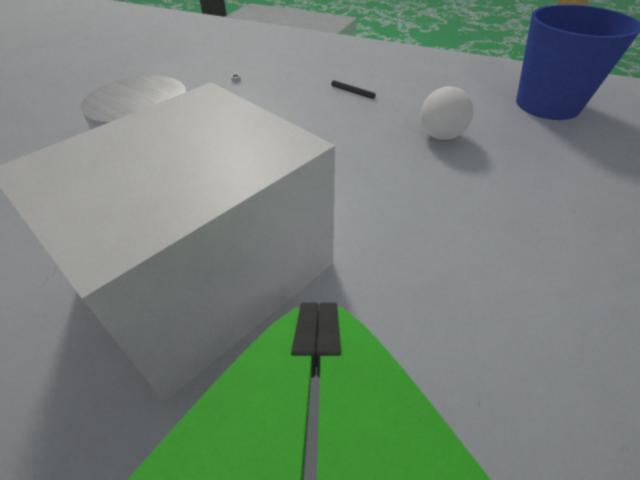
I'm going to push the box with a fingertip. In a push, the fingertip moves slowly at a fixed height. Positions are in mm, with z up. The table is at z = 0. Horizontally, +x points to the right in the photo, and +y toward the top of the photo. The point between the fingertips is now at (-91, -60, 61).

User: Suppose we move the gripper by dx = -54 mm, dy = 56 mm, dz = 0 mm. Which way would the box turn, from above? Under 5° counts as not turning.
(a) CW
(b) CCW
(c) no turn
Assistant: c

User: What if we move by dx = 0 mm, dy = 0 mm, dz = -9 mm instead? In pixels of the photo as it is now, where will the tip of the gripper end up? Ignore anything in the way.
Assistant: (319, 324)

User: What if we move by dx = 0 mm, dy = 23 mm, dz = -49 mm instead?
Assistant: (320, 326)
